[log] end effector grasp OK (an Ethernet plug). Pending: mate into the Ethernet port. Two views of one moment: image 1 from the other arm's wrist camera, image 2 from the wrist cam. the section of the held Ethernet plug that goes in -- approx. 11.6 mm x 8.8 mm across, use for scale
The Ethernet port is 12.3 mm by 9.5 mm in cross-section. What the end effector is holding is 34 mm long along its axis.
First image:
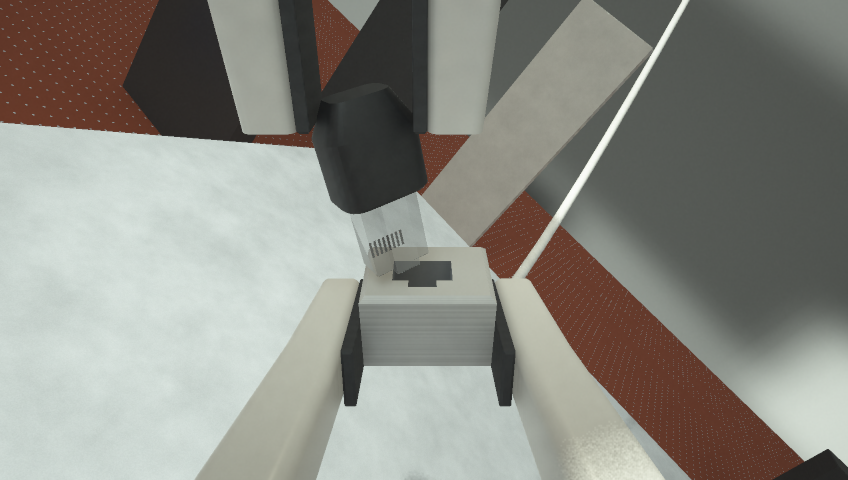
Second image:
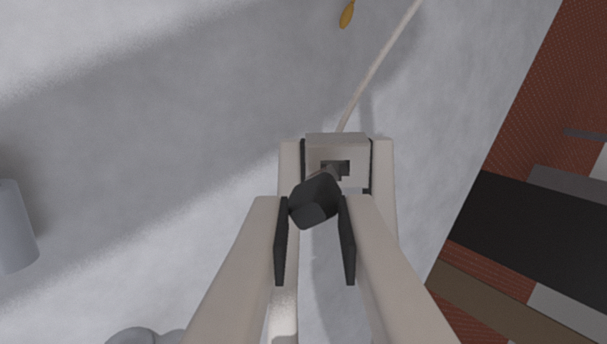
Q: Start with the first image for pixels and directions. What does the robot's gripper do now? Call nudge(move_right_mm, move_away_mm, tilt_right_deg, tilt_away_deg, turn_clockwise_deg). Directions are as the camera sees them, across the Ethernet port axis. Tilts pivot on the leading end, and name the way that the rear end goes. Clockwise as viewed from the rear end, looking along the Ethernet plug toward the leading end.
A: nudge(5.3, 1.7, 10, -1, 31)
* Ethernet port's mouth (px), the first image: (422, 270)
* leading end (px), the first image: (396, 258)
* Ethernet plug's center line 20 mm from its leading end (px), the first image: (373, 167)
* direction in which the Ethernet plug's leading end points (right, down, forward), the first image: [0.18, 0.85, 0.49]
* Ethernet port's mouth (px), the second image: (335, 168)
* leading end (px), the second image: (322, 176)
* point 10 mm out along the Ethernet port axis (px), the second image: (337, 177)
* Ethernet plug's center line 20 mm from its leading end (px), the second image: (315, 198)
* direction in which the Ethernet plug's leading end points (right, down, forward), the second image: [0.19, -0.37, 0.91]
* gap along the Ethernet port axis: 4.0 mm
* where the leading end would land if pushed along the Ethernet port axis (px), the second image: (322, 172)
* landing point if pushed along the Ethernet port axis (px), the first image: (397, 275)
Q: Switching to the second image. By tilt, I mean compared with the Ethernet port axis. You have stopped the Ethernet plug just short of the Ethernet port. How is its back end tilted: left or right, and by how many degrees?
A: Left, 10°
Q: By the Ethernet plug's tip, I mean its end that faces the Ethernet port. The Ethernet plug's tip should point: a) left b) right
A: a
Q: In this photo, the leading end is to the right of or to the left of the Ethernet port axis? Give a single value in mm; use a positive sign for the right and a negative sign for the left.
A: -5.4
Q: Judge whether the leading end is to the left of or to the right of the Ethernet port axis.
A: left
